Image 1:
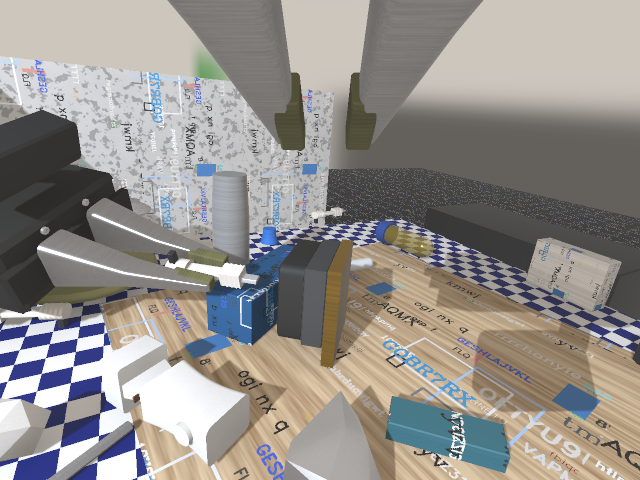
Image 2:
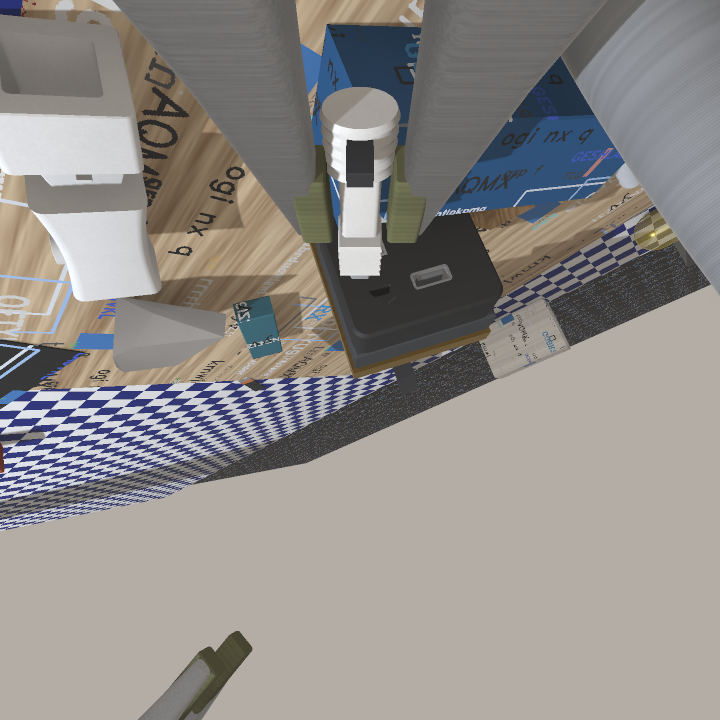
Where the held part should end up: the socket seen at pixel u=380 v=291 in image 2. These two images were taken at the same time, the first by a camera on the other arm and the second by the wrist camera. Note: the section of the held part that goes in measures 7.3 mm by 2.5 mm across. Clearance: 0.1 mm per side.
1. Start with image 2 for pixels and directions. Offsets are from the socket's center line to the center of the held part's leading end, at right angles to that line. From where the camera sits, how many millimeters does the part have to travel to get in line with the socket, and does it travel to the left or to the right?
7.1 mm, to the right

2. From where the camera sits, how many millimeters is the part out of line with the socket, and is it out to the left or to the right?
7.1 mm, to the left

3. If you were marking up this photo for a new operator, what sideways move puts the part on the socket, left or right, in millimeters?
Right, 7.1 mm

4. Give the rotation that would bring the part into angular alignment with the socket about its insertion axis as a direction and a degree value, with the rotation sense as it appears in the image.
anticlockwise 17.7 deg

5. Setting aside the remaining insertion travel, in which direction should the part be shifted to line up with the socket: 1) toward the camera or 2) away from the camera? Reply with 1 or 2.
2
